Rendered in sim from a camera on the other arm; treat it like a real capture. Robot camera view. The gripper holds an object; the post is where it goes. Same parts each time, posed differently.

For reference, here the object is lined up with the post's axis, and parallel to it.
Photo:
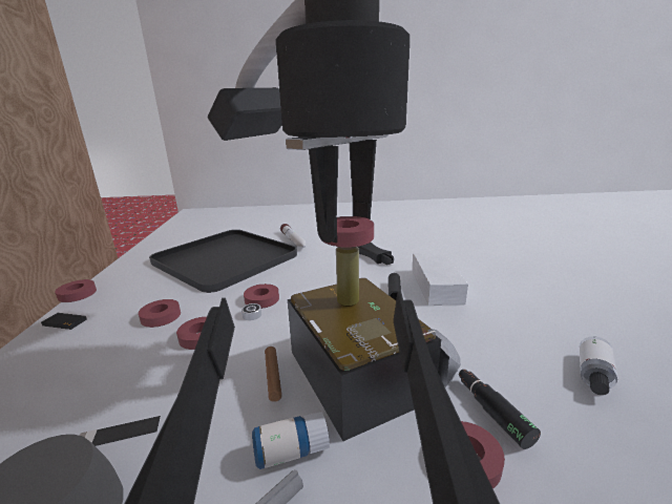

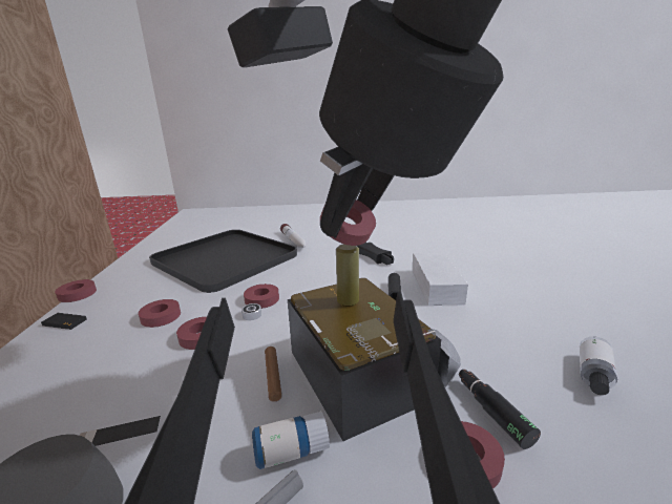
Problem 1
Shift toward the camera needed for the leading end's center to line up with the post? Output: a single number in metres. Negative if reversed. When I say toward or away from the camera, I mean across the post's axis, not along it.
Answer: +0.0016
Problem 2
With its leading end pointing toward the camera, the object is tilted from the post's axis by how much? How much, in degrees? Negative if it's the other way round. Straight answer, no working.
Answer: -25.3
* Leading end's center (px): (345, 225)
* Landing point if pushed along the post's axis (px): (345, 245)

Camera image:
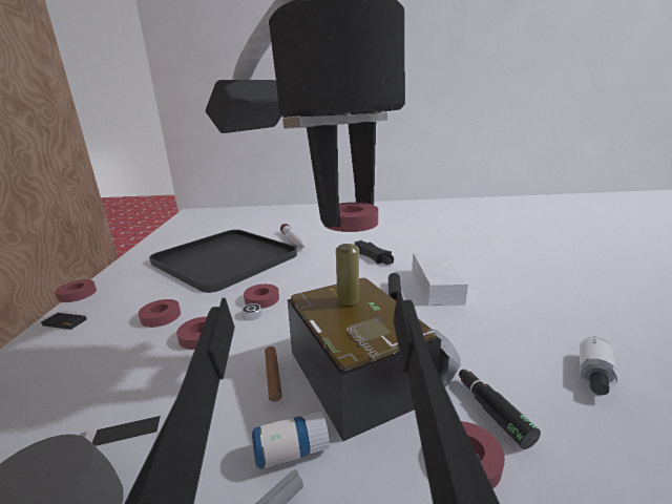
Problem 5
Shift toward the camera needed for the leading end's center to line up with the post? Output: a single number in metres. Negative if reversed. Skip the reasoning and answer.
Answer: -0.0022
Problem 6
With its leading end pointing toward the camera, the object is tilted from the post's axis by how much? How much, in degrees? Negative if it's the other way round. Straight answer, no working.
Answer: 0.0
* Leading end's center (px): (350, 223)
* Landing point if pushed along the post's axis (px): (350, 247)

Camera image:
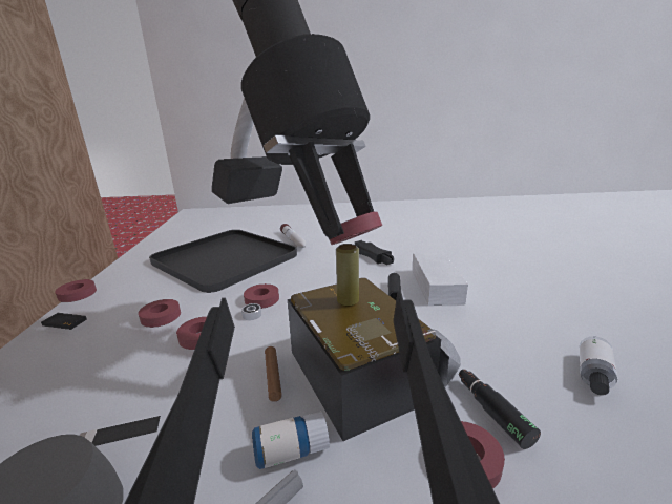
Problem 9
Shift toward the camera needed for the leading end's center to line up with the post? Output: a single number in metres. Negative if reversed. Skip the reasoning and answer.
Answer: -0.0051
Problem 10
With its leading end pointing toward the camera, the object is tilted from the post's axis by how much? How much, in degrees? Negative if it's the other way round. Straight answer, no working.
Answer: +22.9
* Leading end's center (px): (356, 235)
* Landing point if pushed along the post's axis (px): (356, 249)
